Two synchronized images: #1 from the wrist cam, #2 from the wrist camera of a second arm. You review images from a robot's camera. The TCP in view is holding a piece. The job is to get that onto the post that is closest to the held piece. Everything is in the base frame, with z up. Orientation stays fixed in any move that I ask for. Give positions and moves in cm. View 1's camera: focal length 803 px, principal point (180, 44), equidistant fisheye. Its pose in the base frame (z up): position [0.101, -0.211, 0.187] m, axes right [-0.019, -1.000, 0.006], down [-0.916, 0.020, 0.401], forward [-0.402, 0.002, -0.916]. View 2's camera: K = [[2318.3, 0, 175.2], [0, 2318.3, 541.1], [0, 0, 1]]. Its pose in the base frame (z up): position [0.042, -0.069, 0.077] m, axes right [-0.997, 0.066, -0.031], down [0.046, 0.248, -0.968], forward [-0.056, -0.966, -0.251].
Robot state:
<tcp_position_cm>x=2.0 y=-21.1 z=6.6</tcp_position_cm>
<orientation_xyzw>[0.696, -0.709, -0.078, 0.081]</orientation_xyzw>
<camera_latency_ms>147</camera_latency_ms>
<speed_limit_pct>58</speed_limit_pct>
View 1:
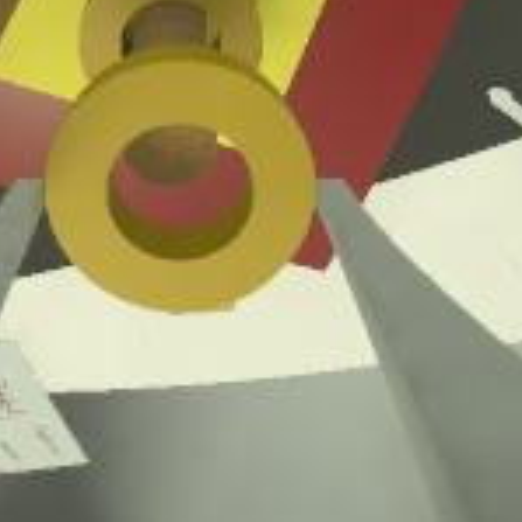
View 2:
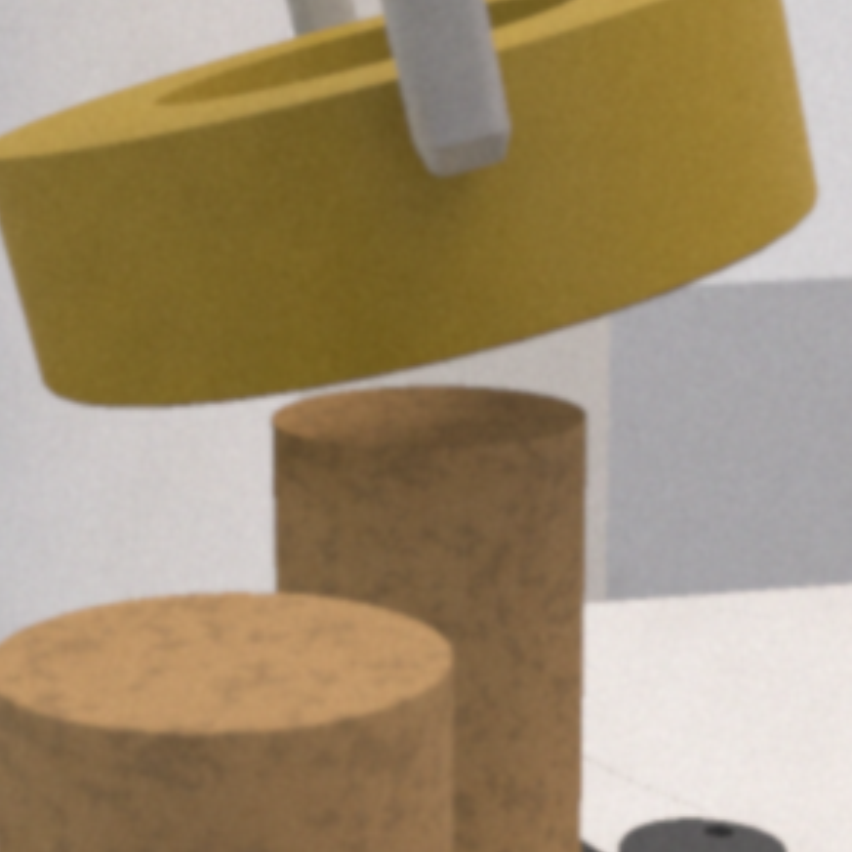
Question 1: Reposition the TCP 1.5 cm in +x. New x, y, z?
x=3.5 y=-21.1 z=6.6
